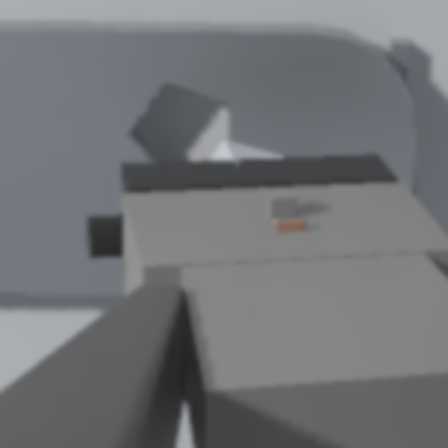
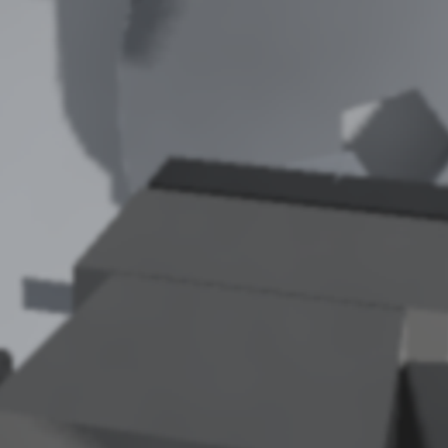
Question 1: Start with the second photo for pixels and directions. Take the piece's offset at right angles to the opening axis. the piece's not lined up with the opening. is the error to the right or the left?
to the left
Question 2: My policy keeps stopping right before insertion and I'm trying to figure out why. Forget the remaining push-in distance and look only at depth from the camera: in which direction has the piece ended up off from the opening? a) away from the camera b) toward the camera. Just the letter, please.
b
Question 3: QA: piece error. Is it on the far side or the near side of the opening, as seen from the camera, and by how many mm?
Near side, 2.8 mm
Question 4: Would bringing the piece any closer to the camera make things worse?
Yes
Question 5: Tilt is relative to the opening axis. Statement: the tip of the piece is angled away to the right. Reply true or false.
true
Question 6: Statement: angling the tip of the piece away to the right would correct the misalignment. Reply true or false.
false
